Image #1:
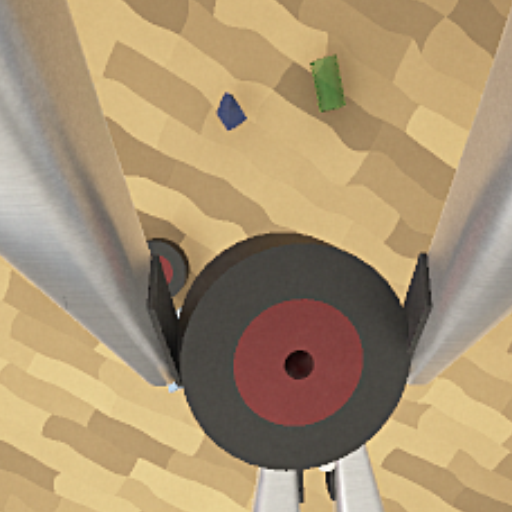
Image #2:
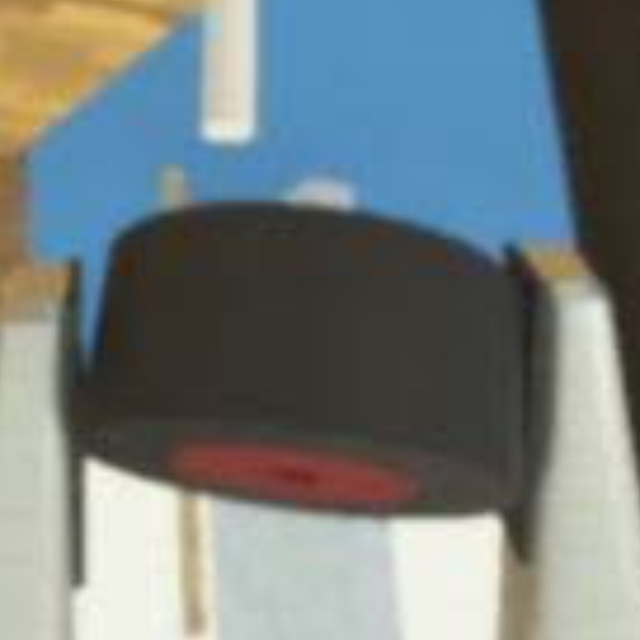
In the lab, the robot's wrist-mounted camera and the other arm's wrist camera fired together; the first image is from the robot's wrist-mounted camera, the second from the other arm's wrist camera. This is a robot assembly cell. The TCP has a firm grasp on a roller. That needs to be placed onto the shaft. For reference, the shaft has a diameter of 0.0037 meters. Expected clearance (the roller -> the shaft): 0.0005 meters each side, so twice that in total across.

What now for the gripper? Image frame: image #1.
Swing the roller's tail end 6° to the left and 2° toward the viewer, pivoting on its leading end. Move the roller 2 mm to the right and 28 mm away from the viewer. Then guide it straight on.

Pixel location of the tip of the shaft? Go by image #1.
(326, 463)

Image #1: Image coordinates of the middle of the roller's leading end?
(279, 337)

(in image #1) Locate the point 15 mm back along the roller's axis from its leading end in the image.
(296, 360)

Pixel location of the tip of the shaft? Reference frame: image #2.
(227, 131)

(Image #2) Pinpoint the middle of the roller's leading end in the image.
(312, 274)

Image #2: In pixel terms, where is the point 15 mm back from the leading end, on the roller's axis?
(295, 448)

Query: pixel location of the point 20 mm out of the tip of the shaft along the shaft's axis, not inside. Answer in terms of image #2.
(221, 415)

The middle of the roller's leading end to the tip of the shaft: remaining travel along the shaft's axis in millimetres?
2 mm

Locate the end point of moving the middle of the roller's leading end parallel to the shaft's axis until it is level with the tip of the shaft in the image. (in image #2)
(312, 249)

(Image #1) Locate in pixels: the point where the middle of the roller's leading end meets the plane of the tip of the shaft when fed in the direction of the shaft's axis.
(278, 334)

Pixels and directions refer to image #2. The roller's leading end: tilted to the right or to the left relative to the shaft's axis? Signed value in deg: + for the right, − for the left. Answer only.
6

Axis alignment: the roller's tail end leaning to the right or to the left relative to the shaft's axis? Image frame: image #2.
Left

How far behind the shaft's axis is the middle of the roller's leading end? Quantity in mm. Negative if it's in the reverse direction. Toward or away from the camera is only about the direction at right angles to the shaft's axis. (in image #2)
27

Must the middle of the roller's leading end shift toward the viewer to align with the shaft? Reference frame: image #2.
Yes
